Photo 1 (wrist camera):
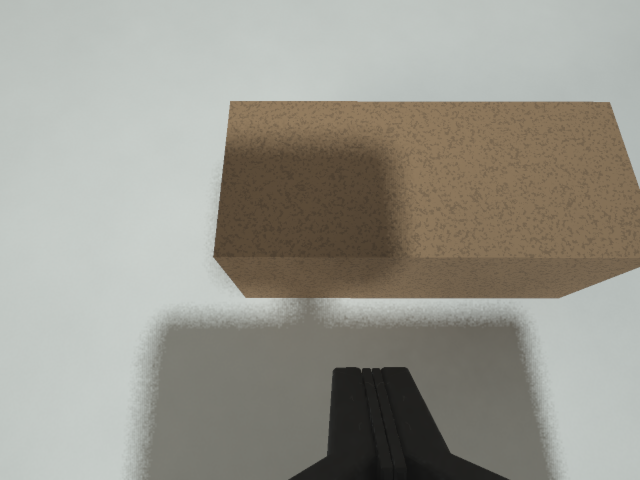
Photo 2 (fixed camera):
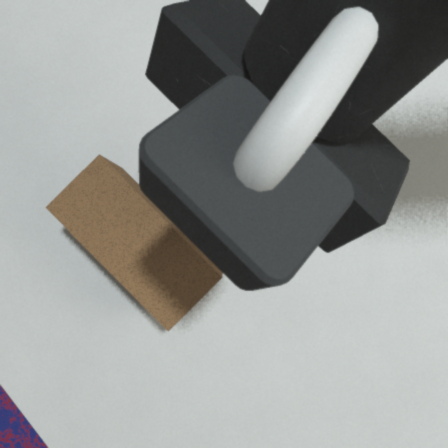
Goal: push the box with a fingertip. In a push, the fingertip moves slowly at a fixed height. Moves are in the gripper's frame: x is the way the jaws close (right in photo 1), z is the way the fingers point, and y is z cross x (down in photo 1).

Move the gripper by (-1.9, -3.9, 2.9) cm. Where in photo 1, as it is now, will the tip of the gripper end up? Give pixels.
(296, 221)

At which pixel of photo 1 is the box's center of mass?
(410, 209)

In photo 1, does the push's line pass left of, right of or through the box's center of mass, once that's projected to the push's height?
Left of it

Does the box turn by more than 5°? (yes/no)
yes
